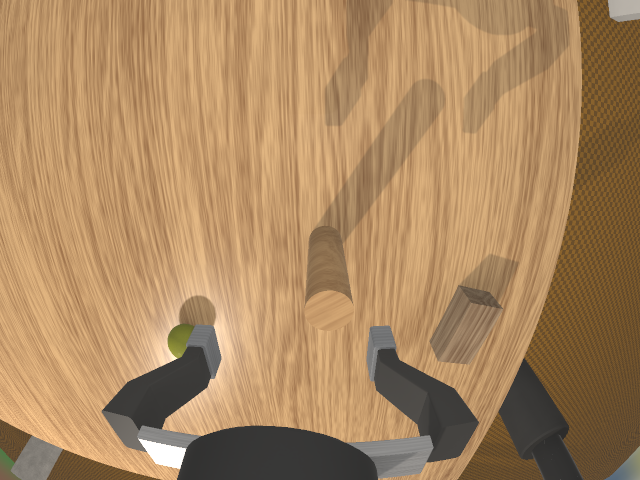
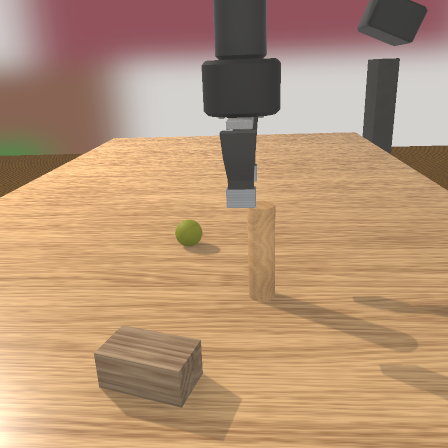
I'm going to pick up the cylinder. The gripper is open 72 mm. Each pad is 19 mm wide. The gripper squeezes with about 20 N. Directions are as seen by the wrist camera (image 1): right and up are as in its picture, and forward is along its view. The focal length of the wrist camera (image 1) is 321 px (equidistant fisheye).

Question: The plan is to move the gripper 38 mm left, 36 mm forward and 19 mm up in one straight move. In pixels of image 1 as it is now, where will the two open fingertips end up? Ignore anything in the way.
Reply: [177, 291] and [293, 293]

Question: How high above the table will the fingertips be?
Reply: 50 mm

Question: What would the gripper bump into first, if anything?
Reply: The cylinder
